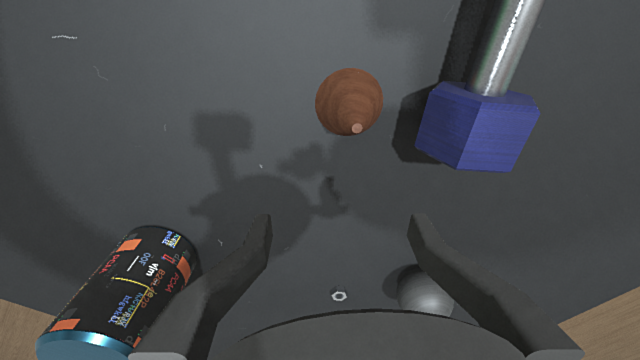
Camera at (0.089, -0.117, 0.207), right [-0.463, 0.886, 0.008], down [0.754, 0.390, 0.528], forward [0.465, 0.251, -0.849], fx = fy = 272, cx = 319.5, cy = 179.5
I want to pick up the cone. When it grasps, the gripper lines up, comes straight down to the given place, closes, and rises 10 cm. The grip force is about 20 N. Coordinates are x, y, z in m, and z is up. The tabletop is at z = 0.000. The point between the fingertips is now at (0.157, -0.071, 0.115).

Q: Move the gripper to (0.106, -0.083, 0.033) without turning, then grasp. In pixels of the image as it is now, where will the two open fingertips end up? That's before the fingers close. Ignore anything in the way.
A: (305, 70) and (406, 70)

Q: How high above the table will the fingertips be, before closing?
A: 0.033 m

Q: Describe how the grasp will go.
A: The fingers miss it, and close on air.

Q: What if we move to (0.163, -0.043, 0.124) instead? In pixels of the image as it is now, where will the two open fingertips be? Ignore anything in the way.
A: (321, 269) and (454, 268)

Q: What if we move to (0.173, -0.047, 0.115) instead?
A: (303, 264) and (426, 264)

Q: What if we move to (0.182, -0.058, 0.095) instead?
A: (281, 240) and (389, 239)

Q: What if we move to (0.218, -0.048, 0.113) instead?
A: (269, 308) and (374, 307)
